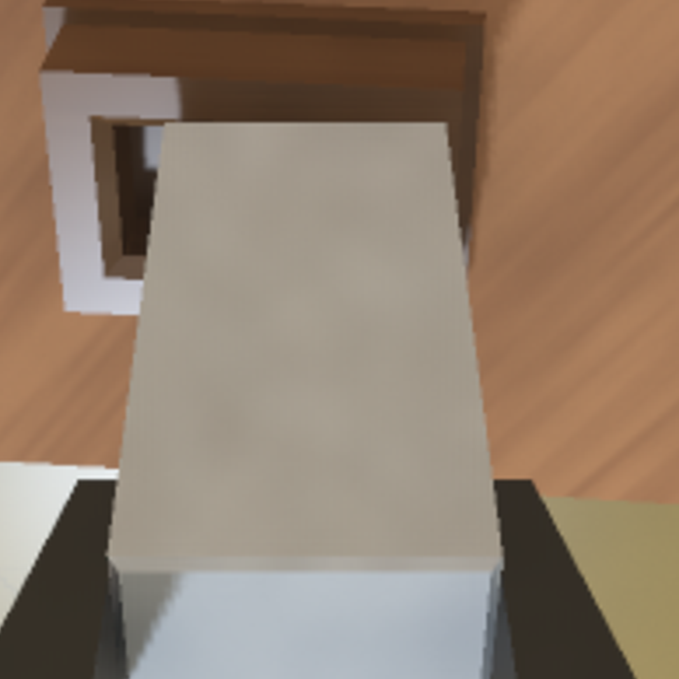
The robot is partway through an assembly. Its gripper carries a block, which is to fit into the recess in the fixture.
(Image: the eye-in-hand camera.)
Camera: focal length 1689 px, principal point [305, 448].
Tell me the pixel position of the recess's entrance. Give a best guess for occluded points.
[252, 207]

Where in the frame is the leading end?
[304, 181]

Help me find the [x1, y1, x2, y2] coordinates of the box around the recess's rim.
[109, 133, 393, 278]

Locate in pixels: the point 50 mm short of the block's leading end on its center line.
[304, 482]

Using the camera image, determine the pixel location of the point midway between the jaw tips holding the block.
[304, 519]

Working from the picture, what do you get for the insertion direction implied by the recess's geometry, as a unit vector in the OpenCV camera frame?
[0.10, -0.63, 0.77]

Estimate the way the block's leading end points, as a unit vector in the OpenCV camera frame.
[0.00, -0.64, 0.77]

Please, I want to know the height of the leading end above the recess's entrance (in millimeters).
1.6 mm

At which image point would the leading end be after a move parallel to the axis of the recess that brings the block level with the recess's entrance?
[306, 174]

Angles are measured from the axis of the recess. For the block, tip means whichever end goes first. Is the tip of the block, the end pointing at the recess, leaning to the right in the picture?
No

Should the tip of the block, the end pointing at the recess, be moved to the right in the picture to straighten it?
Yes

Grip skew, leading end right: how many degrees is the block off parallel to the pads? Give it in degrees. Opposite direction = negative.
0.0

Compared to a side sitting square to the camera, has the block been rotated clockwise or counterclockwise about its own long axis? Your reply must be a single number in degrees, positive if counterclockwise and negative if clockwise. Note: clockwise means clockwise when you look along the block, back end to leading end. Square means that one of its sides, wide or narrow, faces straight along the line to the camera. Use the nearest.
0.0

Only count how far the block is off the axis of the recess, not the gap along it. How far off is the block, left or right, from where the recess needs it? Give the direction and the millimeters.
5.1 mm right

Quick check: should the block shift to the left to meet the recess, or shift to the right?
It should shift to the left.

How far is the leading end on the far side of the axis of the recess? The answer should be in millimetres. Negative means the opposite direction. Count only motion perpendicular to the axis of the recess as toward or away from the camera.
-5.6

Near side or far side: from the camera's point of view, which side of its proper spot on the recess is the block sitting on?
Near side
